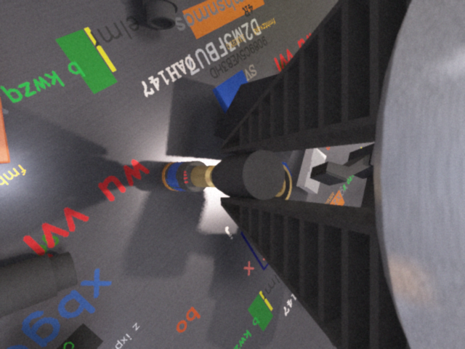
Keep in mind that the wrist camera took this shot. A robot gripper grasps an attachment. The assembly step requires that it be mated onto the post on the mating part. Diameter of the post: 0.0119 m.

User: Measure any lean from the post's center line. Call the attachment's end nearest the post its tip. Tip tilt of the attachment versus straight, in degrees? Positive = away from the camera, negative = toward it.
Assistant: +13°
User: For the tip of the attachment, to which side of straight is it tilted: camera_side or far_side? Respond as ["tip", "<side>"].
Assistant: ["tip", "far_side"]
